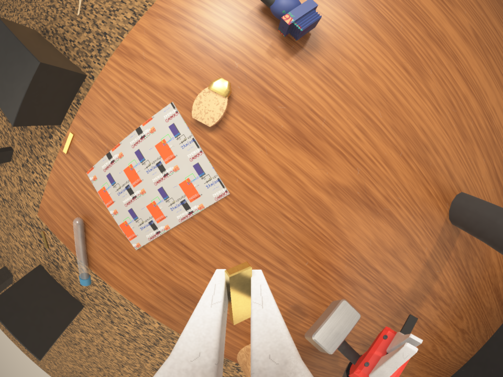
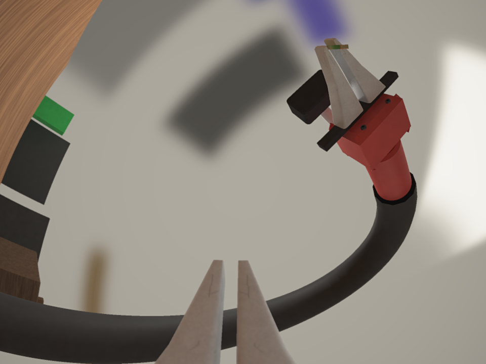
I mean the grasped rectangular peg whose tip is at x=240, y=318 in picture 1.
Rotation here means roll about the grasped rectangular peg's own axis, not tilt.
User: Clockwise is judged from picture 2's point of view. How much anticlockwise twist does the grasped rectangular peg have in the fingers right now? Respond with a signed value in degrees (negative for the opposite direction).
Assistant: -31.2

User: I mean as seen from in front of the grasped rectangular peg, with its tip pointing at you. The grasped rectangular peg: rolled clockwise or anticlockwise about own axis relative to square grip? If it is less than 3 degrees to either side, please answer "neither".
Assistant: clockwise

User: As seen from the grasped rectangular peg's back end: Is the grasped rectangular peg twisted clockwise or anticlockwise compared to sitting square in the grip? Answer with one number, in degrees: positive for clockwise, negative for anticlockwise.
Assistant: -31.2

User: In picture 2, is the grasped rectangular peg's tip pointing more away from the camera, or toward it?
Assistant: toward

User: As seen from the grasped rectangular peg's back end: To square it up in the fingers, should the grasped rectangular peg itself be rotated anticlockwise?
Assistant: no
